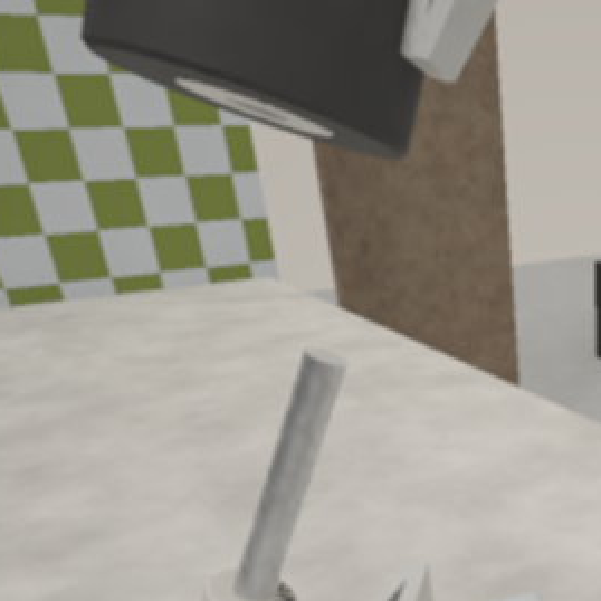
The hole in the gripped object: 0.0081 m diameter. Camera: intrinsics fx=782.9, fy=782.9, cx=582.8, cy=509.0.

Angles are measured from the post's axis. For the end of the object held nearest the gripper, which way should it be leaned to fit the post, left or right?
right

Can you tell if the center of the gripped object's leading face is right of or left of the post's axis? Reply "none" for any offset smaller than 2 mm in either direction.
left

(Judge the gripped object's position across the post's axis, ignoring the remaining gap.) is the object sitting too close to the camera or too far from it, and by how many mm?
too far from the camera, 21 mm

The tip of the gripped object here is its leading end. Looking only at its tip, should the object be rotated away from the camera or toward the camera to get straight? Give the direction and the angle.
Away from the camera, 8°

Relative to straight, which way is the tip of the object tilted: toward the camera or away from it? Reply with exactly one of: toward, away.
toward
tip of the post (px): (326, 356)
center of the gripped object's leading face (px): (256, 109)
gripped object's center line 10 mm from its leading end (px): (269, 32)
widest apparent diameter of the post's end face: 46 px
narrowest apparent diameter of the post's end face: 12 px
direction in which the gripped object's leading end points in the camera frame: [-0.28, 0.93, 0.25]
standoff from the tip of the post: 25 mm
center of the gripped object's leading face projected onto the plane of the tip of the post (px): (214, 279)
